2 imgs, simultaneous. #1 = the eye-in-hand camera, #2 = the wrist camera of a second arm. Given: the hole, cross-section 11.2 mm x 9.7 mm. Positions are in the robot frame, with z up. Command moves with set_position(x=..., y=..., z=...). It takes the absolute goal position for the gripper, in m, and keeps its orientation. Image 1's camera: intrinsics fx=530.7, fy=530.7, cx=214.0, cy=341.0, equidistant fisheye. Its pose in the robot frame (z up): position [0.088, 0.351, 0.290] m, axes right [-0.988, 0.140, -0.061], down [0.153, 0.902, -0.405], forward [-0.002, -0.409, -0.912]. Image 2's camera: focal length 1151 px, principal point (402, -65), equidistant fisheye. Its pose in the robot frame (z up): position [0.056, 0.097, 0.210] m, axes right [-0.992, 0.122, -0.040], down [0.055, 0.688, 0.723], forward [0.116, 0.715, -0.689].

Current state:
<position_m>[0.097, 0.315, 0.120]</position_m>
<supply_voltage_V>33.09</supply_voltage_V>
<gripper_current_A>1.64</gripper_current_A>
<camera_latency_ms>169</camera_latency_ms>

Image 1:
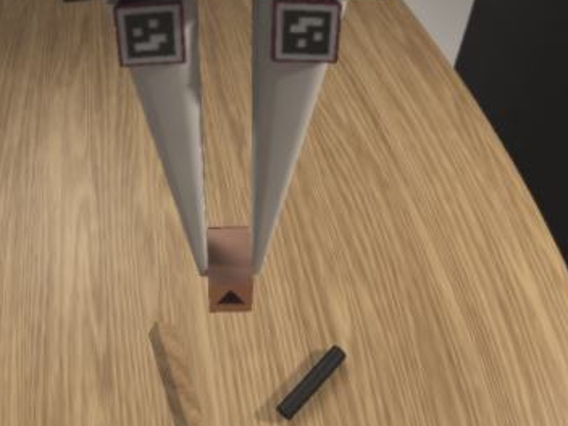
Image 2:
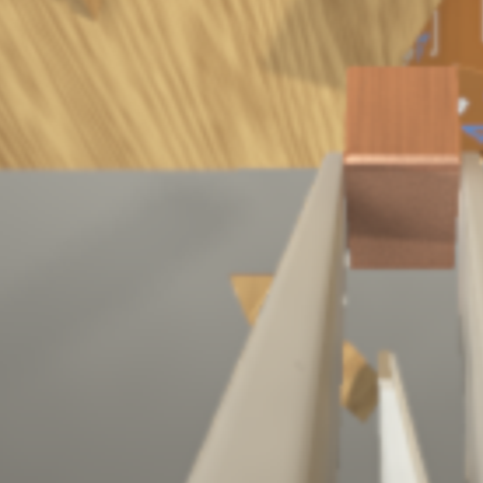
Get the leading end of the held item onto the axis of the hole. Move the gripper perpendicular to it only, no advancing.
set_position(x=0.072, y=0.318, z=0.114)
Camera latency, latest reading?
169 ms
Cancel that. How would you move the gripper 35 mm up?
set_position(x=0.097, y=0.315, z=0.155)
